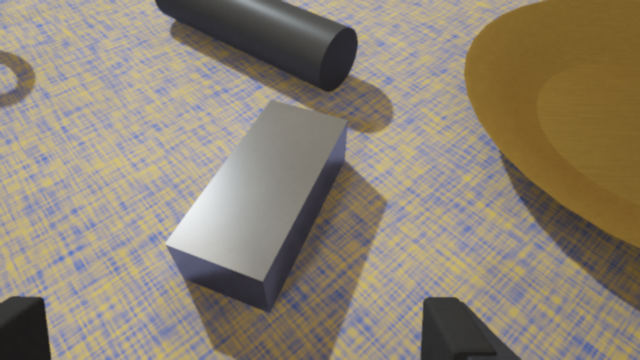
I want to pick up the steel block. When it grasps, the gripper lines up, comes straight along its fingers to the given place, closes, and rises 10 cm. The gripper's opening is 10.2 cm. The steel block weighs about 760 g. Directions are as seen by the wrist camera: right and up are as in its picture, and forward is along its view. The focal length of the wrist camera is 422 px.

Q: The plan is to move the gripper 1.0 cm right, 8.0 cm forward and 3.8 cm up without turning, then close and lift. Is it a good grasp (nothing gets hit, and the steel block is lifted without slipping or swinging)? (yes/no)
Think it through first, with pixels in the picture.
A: Open fingertips: [181, 185] and [401, 186]
Their height above the table: 0.9 cm
Way in: clear.
The fingers overlap it by 3.8 cm from their tips.
Width at the pads: 4.7 cm
Once gripped, the pads press on it head-on.
Weight: about 760 g
Center of mass: [270, 194]
The pads can hold that.
Answer: yes
